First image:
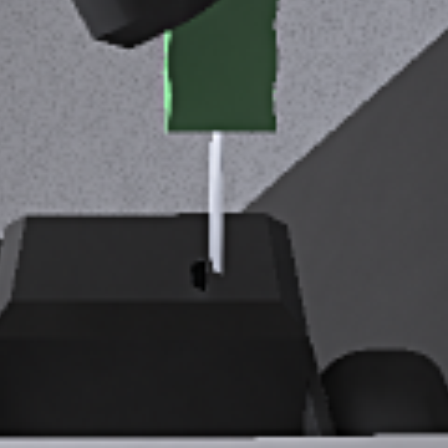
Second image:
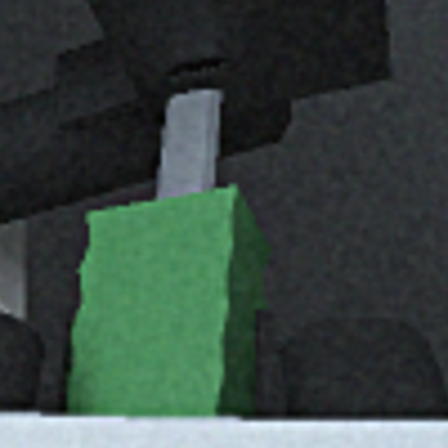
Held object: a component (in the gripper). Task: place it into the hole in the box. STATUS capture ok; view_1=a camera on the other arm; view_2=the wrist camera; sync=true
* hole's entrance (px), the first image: [198, 274]
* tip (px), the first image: [215, 260]
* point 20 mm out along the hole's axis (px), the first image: [201, 50]
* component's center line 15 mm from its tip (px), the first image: [217, 95]
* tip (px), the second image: [192, 94]
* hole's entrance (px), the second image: [196, 66]
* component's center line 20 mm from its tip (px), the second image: [174, 287]
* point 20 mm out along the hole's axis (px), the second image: [191, 256]
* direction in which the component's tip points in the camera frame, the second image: [0.09, -0.75, 0.65]
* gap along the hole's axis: 1.8 mm
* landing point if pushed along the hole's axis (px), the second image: [193, 79]
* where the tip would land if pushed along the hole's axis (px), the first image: [215, 279]

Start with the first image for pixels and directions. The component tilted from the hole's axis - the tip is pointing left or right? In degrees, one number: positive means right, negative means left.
0.3

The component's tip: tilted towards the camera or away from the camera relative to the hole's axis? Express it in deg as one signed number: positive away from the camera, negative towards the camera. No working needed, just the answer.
2.8

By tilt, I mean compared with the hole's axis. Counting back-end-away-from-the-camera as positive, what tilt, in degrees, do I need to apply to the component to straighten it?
2.8 degrees

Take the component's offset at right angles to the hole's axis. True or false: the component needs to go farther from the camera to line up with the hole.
True

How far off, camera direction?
0.7 mm too close to the camera.

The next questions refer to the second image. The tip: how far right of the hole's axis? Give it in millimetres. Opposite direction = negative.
-0.2

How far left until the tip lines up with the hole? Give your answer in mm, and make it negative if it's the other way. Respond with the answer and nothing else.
-0.2
